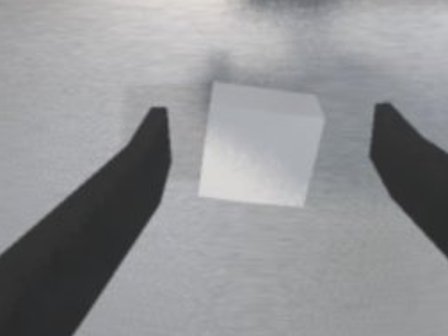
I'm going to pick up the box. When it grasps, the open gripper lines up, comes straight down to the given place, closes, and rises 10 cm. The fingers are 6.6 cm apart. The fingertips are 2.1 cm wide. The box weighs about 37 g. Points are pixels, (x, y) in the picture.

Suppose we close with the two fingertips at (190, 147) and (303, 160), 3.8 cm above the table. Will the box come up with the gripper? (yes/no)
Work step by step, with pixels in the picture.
Way in: clear.
Between the pads: nothing. They close 0.2 cm short of it.
Answer: no
